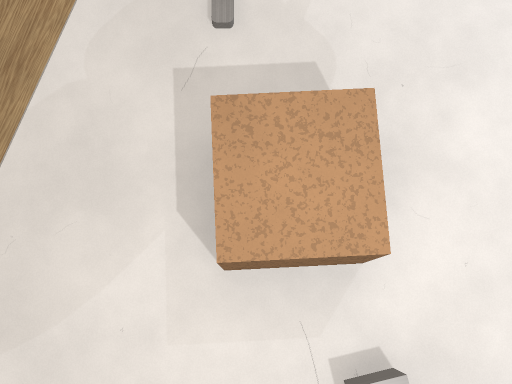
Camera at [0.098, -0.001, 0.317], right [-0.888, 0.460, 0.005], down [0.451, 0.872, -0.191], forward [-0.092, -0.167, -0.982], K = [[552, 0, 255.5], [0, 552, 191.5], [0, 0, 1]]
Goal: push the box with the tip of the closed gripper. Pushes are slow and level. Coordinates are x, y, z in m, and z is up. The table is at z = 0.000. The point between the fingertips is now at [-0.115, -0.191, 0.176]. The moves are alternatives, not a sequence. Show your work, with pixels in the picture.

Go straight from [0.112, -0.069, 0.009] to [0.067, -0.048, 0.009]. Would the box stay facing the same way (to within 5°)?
Center of mass: [293, 186]
Path: [175, 203] to [263, 198]
Looking along the push, its line passes 0.001 m right of the center of mass.
That leaves almost no lever to turn it.
Answer: Yes

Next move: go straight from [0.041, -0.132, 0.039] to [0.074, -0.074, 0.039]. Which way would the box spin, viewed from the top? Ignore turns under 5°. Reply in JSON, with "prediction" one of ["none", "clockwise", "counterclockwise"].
Center of mass: [293, 186]
Path: [235, 32] to [229, 150]
Looking along the push, its line passes 0.034 m right of the center of mass.
Pushing on the right turns it counterclockwise.
Answer: {"prediction": "counterclockwise"}

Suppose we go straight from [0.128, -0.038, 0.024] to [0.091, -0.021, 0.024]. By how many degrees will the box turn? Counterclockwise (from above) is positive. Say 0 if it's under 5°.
Center of mass: [293, 186]
Path: [170, 263] to [246, 259]
Looking along the push, its line passes 0.036 m right of the center of mass.
Pushing on the right turns it counterclockwise.
Answer: 21

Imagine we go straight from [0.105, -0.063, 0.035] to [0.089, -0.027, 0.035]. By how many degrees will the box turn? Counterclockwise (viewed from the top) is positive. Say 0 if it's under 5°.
Center of mass: [293, 186]
Path: [187, 198] to [245, 246]
Looking along the push, its line passes 0.040 m right of the center of mass.
Pushing on the right turns it counterclockwise.
Answer: 28

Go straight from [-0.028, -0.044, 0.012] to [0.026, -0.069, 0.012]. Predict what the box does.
Center of mass: [293, 186]
Path: [413, 129] to [309, 134]
Looking along the push, its line passes 0.034 m right of the center of mass.
Pushing on the right turns it counterclockwise.
Answer: It slides, and turns counterclockwise by about 35° (seen from above).

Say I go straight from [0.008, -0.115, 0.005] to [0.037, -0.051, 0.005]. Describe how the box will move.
Center of mass: [293, 186]
Path: [298, 59] to [306, 172]
Looking along the push, its line passes 0.011 m left of the center of mass.
Pushing on the left turns it clockwise.
Answer: It slides, and turns clockwise by about 15° (seen from above).

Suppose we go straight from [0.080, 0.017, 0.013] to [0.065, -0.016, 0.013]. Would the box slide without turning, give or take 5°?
Center of mass: [293, 186]
Path: [298, 314] to [293, 247]
The line of the push goes through the center of mass.
That leaves almost no lever to turn it.
Answer: Yes.
